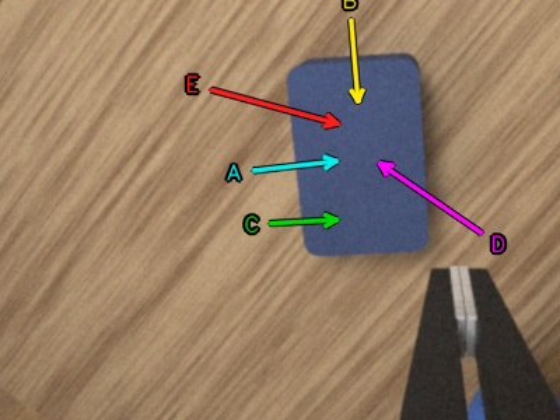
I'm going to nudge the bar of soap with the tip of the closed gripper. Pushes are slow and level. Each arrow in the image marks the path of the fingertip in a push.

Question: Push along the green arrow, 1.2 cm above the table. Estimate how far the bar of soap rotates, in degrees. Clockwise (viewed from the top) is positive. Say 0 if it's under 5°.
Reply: -18

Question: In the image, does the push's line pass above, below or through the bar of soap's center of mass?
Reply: Below it

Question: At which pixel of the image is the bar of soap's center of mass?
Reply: (362, 153)
